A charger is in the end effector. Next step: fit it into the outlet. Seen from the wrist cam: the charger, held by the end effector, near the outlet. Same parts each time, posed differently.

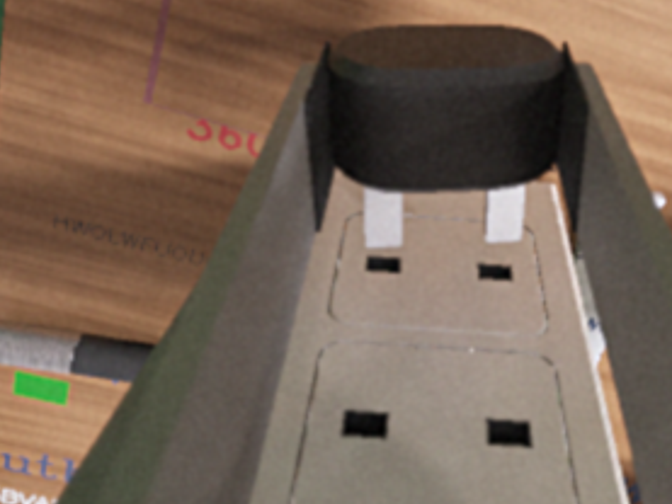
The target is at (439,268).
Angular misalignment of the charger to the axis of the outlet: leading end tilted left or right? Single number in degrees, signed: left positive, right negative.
-4
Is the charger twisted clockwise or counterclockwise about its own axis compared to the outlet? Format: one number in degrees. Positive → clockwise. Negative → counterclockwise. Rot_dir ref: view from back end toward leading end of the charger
-6
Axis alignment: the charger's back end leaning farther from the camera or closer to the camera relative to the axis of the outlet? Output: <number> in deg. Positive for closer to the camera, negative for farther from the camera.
-3
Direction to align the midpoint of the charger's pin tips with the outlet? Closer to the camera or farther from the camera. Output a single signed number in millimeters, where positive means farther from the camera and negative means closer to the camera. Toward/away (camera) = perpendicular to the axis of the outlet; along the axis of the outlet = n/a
3.9
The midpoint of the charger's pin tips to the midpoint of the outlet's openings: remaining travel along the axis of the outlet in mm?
10.5 mm

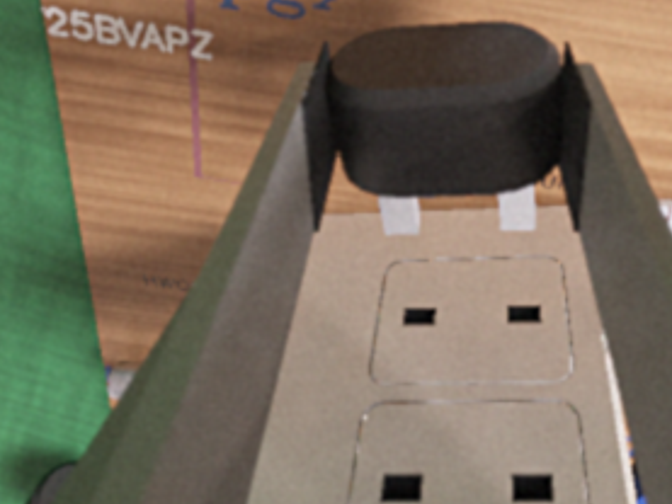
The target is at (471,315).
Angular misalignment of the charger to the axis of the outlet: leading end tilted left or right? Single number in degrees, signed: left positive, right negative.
0
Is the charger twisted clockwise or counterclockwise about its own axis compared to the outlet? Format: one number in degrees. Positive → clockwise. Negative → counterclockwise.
0
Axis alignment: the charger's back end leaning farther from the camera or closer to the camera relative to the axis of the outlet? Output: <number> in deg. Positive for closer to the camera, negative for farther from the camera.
0
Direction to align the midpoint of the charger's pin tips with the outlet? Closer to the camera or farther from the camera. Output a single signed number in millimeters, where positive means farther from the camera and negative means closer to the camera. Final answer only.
-0.1
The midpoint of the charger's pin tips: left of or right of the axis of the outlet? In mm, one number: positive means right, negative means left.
-0.1
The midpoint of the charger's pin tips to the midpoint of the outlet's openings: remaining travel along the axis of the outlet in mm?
25.4 mm

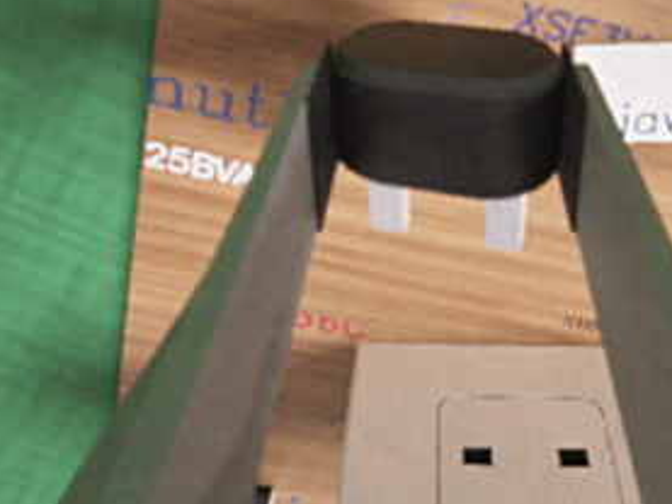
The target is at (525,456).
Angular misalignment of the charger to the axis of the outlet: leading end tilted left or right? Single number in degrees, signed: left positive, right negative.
-1
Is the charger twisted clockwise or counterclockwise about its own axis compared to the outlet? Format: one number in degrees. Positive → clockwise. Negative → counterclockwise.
14
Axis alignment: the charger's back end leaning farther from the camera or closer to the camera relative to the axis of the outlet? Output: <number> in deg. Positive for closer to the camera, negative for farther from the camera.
0
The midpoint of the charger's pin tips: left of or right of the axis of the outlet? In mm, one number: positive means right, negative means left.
-19.4
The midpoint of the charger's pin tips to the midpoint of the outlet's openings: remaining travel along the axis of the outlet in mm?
63.9 mm
